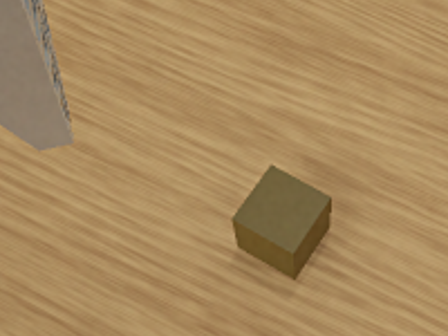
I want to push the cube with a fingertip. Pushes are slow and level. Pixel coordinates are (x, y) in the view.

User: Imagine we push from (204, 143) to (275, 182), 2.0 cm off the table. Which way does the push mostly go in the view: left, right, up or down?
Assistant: right

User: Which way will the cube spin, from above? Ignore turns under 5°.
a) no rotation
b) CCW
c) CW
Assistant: c
